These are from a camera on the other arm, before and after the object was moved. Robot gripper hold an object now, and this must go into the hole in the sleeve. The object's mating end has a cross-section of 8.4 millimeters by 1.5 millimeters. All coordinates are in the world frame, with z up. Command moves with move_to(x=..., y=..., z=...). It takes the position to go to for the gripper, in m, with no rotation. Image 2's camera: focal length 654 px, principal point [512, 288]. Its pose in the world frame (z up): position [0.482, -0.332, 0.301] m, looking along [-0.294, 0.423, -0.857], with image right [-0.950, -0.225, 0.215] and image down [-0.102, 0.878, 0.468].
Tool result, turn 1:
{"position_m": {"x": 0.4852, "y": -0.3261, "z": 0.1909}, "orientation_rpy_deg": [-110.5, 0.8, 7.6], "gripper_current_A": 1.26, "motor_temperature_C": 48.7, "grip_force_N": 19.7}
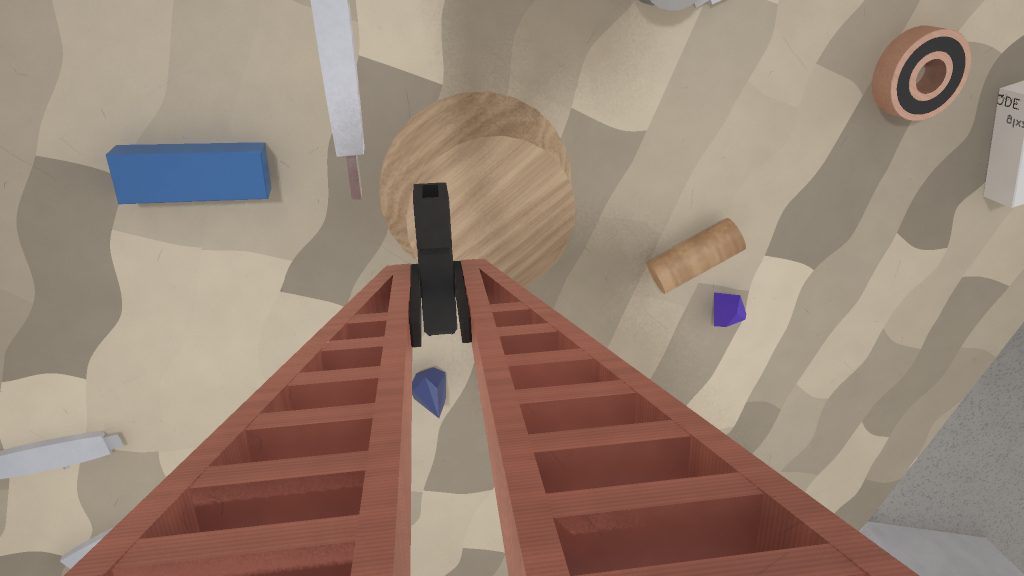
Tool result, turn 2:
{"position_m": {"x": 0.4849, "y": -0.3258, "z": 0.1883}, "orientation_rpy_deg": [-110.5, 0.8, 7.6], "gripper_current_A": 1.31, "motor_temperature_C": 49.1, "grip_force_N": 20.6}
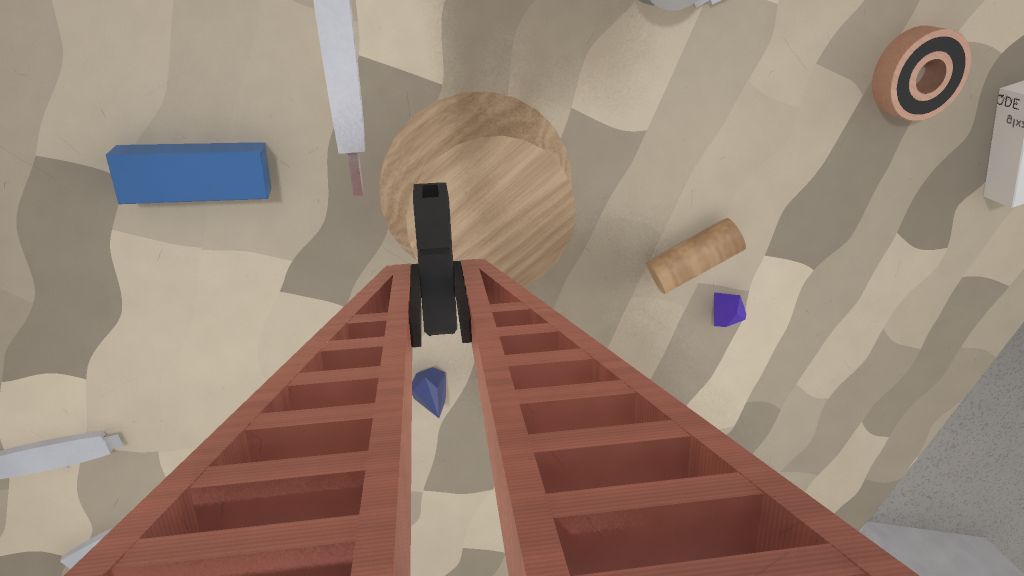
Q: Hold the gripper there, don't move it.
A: move_to(x=0.4849, y=-0.3258, z=0.1883)
